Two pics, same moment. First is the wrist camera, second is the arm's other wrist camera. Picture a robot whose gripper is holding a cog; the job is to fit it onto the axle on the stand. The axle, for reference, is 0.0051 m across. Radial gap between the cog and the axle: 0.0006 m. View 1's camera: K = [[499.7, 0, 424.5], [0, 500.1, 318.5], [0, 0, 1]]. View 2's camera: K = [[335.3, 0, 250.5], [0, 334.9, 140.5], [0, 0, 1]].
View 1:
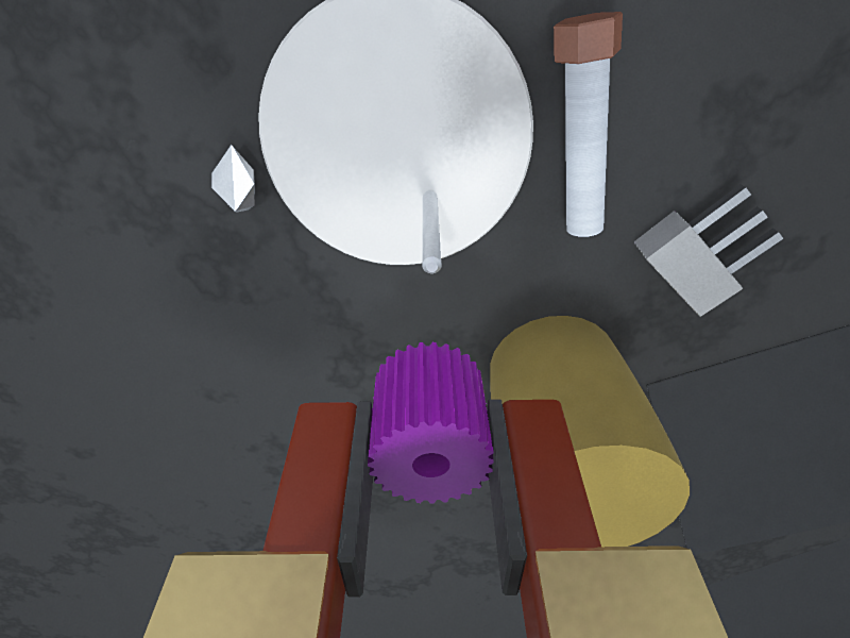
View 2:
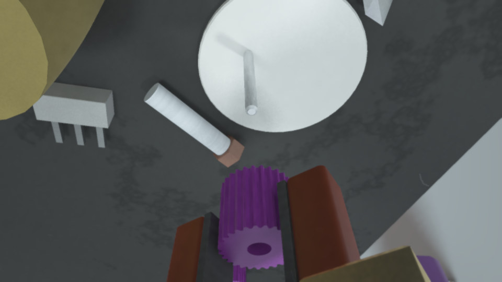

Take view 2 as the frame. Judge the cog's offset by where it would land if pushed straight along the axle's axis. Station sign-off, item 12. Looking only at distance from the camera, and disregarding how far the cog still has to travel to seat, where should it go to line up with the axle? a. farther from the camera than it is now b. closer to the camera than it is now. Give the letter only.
a
